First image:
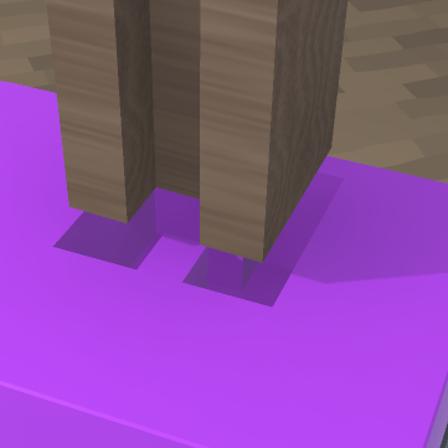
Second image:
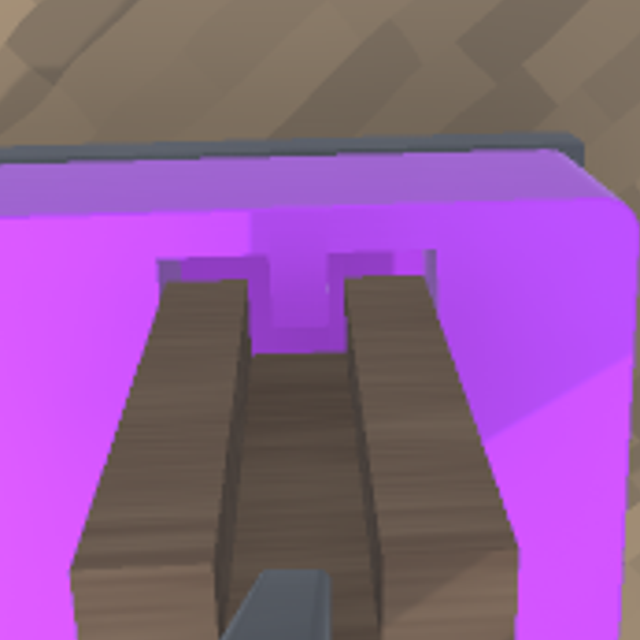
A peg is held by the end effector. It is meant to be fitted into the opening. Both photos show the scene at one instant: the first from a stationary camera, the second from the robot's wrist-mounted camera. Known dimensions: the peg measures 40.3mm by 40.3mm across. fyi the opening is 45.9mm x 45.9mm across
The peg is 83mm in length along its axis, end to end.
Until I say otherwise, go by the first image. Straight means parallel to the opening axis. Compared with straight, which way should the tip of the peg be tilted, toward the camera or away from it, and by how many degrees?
Toward the camera, 2.4°

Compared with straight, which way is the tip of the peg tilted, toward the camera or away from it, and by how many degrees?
Away from the camera, 2.4°

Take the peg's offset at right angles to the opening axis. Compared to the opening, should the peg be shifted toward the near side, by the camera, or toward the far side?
Toward the near side, 1.2 mm.
